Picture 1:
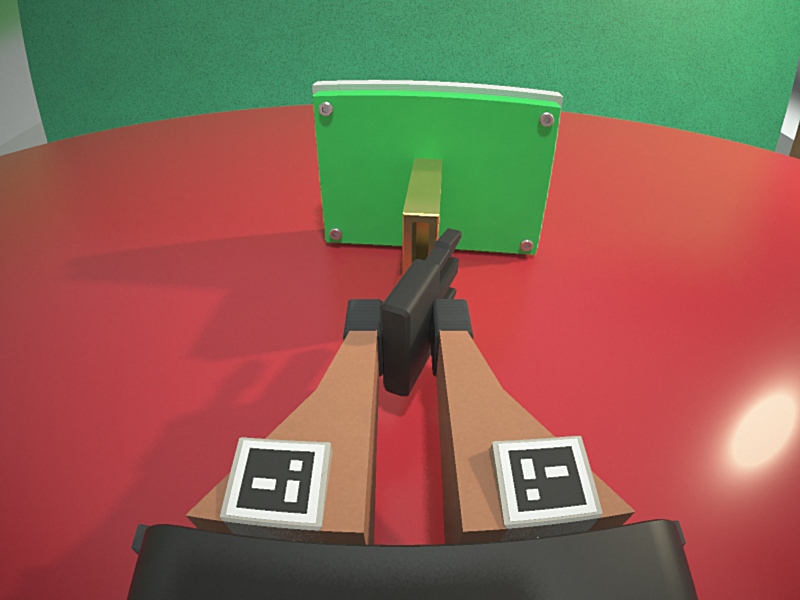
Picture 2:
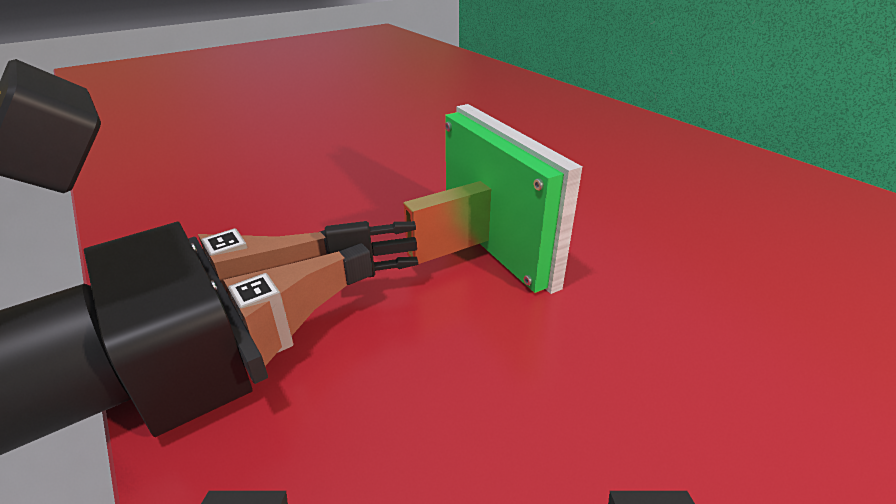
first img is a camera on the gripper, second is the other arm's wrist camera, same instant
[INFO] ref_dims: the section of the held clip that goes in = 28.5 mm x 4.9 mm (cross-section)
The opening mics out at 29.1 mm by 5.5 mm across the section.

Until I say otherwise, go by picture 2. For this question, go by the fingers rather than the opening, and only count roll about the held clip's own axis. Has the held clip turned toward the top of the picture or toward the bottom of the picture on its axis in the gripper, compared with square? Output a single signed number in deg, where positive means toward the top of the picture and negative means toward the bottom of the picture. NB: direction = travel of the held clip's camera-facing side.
0
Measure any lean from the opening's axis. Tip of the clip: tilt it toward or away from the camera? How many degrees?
Away, 15°
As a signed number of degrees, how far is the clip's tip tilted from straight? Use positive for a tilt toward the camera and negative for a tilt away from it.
+15°
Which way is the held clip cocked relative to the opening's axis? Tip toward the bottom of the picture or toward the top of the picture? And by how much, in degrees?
10° down
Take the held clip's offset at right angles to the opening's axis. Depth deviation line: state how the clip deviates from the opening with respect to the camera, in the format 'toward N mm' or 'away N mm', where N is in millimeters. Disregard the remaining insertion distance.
toward 9.0 mm
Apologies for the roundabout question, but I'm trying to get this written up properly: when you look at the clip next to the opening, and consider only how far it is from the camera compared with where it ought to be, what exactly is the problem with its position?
It's too close to the camera
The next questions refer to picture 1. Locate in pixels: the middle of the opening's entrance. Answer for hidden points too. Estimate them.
(419, 260)
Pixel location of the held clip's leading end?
(451, 263)
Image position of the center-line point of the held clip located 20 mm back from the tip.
(430, 298)
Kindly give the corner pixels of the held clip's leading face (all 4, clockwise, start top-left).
(447, 227), (461, 231), (456, 295), (442, 291)
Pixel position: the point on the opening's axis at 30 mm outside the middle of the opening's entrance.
(412, 320)
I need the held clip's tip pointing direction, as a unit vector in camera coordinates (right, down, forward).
[0.40, -0.58, 0.70]
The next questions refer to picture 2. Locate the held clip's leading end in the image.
(416, 243)
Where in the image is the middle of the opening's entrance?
(409, 234)
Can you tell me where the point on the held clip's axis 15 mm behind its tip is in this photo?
(388, 247)
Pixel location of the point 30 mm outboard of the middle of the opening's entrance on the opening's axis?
(358, 250)
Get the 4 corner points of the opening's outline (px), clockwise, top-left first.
(405, 209), (410, 213), (412, 258), (408, 253)
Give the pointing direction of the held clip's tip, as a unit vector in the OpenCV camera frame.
[0.98, -0.13, 0.16]
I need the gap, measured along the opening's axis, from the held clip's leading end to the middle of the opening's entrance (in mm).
1.0
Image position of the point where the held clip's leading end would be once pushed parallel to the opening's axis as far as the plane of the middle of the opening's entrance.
(418, 242)
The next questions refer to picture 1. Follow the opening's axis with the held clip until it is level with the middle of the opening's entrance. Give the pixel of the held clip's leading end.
(451, 261)
